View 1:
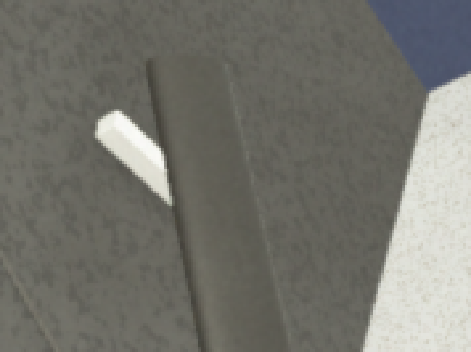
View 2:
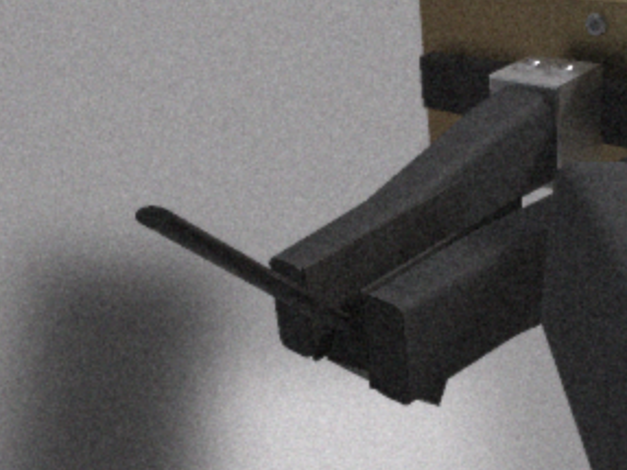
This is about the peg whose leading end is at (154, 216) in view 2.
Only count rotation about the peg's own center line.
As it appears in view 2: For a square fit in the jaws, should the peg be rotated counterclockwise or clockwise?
Clockwise
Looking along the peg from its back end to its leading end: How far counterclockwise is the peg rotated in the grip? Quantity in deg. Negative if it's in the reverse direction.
-7
